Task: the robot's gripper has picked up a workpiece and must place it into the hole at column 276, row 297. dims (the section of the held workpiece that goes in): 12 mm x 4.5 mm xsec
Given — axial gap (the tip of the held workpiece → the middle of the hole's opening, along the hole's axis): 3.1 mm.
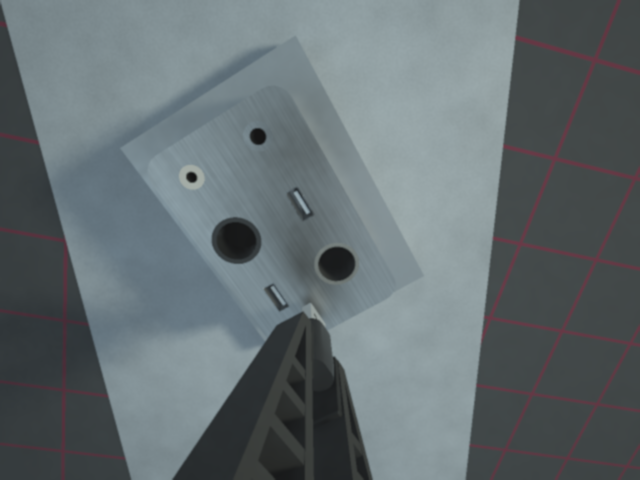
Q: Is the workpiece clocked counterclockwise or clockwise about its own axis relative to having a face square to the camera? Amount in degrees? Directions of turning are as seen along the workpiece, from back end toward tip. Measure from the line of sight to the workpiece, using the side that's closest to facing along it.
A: 28° counterclockwise

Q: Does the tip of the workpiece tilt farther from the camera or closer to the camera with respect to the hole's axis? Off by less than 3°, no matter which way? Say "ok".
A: ok

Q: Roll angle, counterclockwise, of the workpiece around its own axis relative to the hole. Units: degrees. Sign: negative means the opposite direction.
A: 0

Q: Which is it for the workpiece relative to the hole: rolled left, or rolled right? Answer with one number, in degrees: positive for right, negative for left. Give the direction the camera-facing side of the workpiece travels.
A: 0

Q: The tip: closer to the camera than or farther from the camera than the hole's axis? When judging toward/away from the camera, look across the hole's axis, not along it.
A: Farther

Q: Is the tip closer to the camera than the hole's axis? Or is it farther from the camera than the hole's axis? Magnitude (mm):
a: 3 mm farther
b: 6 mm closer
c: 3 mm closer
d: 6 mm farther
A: d
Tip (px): (313, 315)
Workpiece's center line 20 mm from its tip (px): (315, 346)
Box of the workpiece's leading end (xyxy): [301, 302, 325, 329]
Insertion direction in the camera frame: [-0.05, -0.29, 0.95]
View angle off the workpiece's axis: 31°
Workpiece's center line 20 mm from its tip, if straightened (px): (314, 345)
